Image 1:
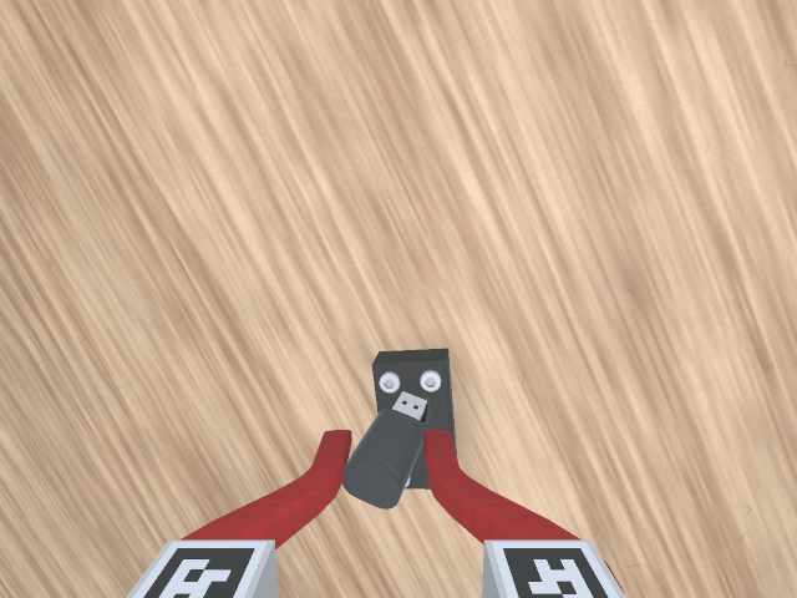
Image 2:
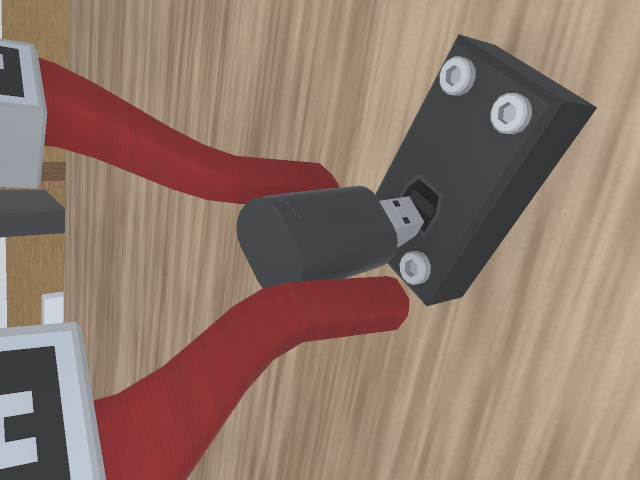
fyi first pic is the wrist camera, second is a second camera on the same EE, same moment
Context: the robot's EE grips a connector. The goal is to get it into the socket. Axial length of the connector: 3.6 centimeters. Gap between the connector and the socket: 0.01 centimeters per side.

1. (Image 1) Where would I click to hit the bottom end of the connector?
(412, 405)
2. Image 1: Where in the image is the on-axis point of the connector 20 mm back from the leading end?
(391, 444)
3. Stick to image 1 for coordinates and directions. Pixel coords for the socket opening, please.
(415, 411)
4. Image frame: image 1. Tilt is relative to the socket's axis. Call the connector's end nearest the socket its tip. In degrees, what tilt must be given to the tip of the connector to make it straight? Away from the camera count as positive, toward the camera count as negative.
+6°
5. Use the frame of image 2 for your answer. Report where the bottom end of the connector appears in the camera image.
(403, 219)
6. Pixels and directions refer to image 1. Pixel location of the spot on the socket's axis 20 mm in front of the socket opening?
(407, 446)
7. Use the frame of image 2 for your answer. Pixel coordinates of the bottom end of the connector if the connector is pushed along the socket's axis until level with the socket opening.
(412, 218)
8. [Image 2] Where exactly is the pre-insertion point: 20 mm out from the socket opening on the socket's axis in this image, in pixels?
(342, 207)
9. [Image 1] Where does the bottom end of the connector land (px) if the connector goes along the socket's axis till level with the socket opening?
(413, 401)
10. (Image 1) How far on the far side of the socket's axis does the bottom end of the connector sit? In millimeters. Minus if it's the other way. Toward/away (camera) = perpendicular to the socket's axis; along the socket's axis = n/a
-3
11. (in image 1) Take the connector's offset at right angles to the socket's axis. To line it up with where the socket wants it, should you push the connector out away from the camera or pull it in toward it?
Push out
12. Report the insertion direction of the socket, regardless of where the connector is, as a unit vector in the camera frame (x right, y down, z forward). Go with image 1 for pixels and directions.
[0.14, -0.21, 0.97]
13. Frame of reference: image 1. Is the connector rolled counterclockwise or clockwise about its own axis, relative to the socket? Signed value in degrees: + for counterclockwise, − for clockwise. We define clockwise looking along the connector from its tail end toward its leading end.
-21
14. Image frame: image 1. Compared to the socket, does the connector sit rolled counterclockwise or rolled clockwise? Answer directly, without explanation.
Clockwise
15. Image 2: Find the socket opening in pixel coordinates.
(419, 203)
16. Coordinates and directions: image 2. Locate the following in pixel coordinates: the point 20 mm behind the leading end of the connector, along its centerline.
(338, 232)
